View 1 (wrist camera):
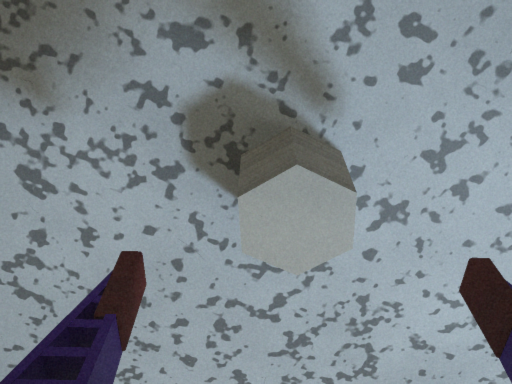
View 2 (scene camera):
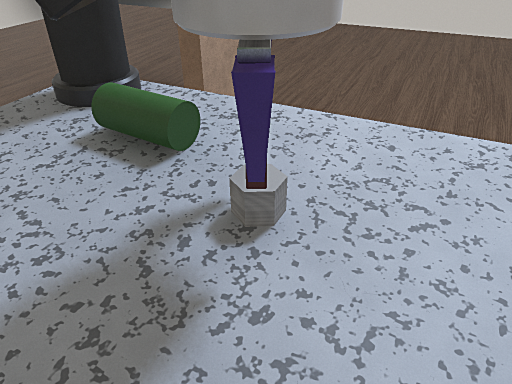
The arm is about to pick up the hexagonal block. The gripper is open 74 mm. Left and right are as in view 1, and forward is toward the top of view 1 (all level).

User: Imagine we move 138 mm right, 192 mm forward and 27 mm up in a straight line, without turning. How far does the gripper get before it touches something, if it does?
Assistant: All the way
